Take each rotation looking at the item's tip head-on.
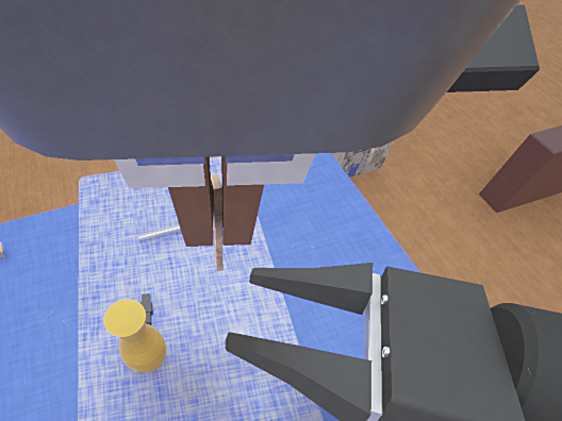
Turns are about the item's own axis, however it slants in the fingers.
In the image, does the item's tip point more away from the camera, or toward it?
Away
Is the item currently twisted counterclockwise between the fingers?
No
